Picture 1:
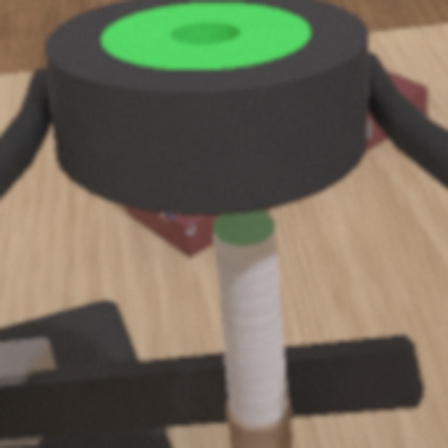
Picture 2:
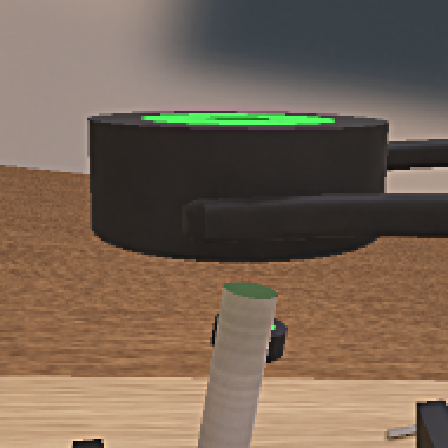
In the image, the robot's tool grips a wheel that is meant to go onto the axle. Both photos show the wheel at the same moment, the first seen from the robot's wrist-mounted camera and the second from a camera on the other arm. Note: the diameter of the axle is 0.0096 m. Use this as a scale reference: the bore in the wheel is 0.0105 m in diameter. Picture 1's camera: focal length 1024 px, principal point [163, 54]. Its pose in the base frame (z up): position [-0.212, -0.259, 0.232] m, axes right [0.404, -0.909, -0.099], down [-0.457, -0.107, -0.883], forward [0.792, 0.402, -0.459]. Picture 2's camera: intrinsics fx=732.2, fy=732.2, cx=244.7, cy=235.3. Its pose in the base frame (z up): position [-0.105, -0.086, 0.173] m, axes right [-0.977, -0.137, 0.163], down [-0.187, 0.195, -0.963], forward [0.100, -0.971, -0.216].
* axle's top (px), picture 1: [244, 226]
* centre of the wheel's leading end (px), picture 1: [209, 144]
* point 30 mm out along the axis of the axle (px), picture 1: [230, 53]
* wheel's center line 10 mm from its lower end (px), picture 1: [207, 83]
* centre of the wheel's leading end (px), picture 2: [237, 228]
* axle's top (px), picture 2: [250, 290]
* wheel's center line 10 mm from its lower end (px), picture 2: [237, 167]
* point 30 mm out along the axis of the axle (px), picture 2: [280, 119]
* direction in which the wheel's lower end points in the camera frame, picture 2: [-0.01, 0.98, 0.21]
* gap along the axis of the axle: 12 mm
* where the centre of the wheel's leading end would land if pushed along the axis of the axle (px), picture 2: [226, 295]
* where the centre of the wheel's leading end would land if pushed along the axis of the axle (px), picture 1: [215, 206]
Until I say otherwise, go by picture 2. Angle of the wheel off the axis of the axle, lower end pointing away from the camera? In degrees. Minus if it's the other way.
0
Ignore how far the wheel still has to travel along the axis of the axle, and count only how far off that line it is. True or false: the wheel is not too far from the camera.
True
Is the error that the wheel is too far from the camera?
No
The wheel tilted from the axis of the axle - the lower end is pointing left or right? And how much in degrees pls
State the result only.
9° right
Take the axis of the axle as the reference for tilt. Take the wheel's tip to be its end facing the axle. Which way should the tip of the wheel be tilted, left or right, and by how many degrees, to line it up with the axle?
Left, 9 degrees
